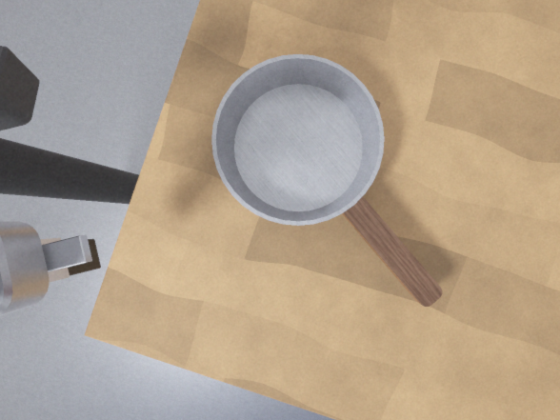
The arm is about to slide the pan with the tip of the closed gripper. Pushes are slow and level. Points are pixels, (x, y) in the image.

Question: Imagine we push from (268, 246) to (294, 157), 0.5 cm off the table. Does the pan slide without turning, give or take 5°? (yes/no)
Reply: no
